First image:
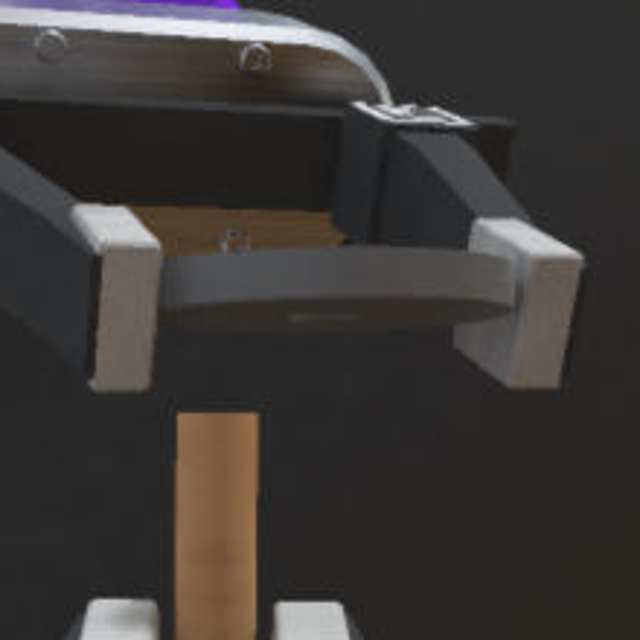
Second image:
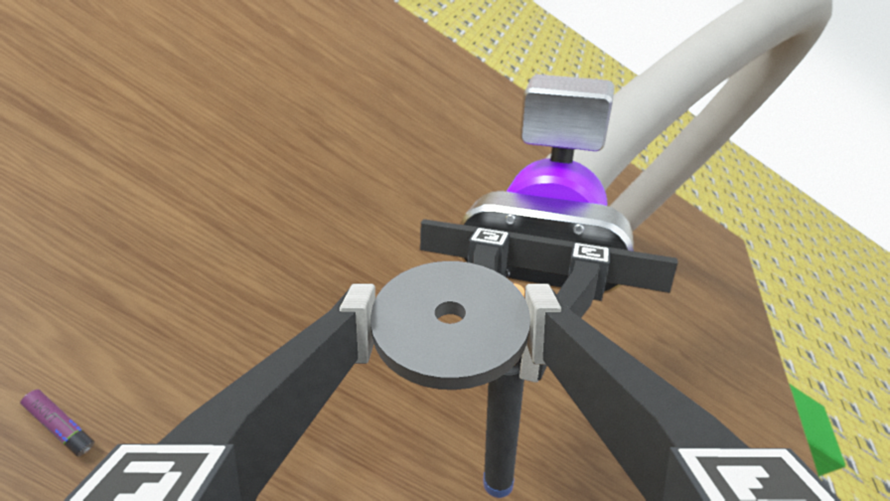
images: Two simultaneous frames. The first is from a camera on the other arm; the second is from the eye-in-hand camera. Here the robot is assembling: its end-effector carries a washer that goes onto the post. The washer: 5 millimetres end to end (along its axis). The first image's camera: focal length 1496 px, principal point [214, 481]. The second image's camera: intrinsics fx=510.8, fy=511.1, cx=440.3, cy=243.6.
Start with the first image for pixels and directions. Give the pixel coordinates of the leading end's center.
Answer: [323, 317]
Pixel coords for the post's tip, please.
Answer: [217, 413]
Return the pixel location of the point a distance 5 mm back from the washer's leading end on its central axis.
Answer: [323, 273]
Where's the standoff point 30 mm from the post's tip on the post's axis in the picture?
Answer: [220, 88]
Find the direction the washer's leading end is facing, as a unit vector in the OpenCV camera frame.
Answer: [0.01, 1.00, 0.02]
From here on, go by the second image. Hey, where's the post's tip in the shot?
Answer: [512, 291]
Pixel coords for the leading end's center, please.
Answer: [450, 325]
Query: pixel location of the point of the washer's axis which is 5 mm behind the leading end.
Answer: [450, 312]
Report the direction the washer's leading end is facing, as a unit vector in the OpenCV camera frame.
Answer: [0.01, 0.79, 0.62]
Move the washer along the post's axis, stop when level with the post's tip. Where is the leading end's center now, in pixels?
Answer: [450, 352]
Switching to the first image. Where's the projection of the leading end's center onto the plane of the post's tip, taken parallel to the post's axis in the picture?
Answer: [322, 414]
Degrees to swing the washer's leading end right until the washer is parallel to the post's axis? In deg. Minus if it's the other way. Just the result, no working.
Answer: -1
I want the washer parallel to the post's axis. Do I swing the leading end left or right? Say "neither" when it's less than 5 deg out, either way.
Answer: neither
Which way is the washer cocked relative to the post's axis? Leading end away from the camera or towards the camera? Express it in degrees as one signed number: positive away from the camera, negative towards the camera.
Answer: -1
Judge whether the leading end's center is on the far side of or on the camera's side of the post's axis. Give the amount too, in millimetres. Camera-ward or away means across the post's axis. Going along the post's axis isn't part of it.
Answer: 31.5 mm to the far side
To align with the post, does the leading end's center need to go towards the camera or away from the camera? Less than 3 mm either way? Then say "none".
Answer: towards
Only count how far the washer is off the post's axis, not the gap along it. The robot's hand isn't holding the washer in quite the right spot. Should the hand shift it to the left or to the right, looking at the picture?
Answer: It should shift it to the left.
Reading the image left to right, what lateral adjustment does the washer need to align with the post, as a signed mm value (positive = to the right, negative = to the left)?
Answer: -10.8 mm
